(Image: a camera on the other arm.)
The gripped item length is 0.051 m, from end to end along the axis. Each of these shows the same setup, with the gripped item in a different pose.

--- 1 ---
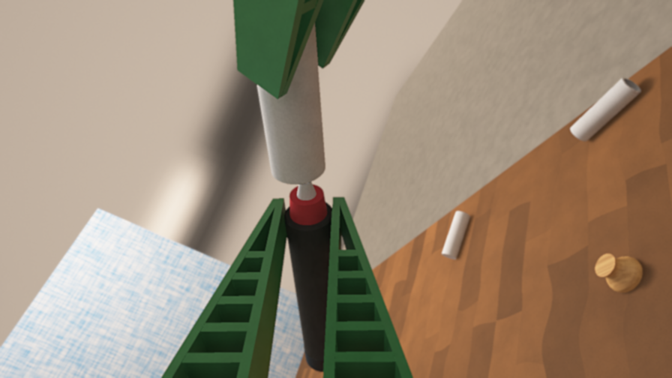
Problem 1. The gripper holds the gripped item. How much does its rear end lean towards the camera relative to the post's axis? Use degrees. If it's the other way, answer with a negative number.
0
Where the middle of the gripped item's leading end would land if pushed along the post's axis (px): (300, 181)

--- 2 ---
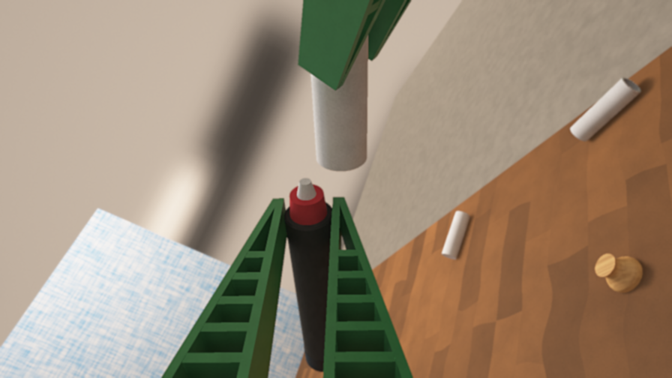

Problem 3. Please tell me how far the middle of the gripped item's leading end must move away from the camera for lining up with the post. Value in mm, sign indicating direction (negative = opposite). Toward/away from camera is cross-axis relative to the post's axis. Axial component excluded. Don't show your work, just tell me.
-9.5

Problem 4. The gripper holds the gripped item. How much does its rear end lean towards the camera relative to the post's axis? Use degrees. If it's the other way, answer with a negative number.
-2
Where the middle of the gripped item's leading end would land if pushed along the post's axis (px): (341, 160)

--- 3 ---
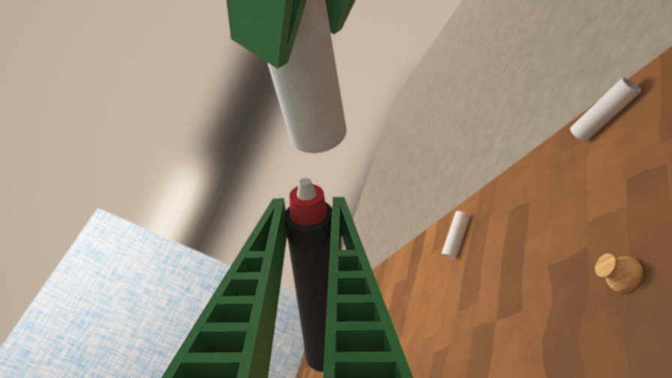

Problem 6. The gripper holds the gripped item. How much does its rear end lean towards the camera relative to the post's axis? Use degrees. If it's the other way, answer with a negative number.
11
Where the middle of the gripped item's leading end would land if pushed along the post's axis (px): (322, 179)
